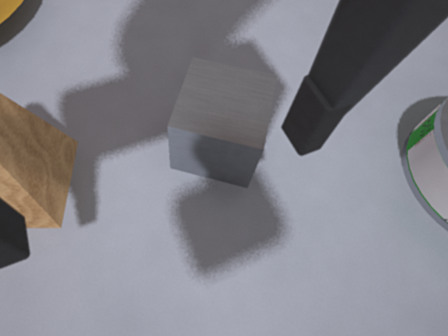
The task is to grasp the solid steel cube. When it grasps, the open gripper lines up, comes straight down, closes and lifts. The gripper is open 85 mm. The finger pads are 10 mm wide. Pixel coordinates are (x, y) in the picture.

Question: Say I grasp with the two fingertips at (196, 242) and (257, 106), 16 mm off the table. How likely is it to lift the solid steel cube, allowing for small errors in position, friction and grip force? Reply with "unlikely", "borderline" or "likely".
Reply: borderline
